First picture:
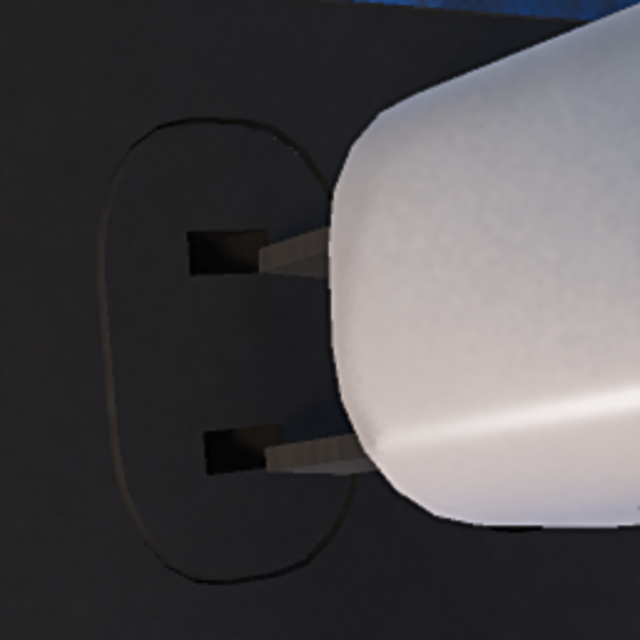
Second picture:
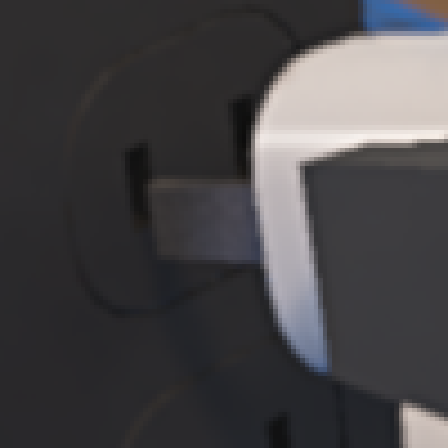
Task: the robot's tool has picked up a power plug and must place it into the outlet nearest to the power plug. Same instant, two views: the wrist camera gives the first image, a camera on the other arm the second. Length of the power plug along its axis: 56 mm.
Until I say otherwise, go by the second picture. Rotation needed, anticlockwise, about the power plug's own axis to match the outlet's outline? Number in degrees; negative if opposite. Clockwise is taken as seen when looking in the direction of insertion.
7
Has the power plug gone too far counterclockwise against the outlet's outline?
No
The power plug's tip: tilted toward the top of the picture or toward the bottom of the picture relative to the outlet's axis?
down
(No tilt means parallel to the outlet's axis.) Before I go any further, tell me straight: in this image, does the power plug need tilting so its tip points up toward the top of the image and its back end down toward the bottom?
Yes
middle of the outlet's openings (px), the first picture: [237, 350]
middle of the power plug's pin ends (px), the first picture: [298, 363]
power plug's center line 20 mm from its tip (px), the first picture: [578, 299]
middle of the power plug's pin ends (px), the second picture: [206, 201]
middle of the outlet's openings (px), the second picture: [193, 162]
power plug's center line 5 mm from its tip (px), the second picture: [249, 202]
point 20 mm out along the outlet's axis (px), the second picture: [365, 209]
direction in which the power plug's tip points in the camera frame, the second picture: [-0.70, -0.01, 0.72]
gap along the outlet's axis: 2.3 mm
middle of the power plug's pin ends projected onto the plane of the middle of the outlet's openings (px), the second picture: [187, 196]
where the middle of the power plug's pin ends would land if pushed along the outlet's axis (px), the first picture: [267, 366]
